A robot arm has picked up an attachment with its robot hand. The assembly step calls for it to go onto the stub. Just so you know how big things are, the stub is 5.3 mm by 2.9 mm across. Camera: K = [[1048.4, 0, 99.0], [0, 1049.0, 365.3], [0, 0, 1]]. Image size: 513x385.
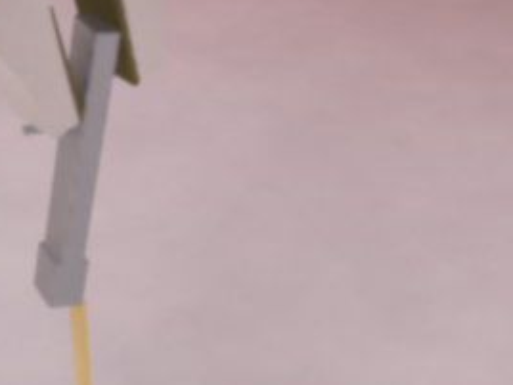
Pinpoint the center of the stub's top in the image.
(76, 299)
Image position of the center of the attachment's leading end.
(57, 295)
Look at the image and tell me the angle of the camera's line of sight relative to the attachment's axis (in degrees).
60 degrees
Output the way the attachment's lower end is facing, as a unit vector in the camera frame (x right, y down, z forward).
[-0.15, 0.82, 0.55]
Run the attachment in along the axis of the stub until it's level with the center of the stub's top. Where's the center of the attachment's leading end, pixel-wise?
(58, 306)
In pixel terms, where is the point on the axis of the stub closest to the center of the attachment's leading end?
(76, 288)
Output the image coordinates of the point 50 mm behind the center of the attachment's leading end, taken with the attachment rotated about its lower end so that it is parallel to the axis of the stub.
(38, 77)
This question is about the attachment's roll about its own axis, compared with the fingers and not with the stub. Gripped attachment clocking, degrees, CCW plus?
-15°
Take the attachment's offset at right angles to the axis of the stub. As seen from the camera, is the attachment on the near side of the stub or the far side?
near
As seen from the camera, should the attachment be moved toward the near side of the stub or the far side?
far
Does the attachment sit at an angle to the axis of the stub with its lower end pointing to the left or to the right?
Left
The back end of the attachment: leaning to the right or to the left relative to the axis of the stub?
Right
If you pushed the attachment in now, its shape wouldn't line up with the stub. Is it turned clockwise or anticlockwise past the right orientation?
It's turned clockwise past it.
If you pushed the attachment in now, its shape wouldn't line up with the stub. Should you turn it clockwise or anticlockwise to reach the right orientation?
Turn it anticlockwise.
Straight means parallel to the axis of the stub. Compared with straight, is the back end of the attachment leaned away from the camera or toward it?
Away from the camera
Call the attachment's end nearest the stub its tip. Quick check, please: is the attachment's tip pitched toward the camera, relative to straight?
Yes
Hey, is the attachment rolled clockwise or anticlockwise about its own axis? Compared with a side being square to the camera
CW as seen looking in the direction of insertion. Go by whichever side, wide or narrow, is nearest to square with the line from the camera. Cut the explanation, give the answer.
Anticlockwise
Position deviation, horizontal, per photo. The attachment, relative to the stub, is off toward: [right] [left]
Left
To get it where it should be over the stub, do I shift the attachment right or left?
right
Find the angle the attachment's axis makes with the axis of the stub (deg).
14 degrees
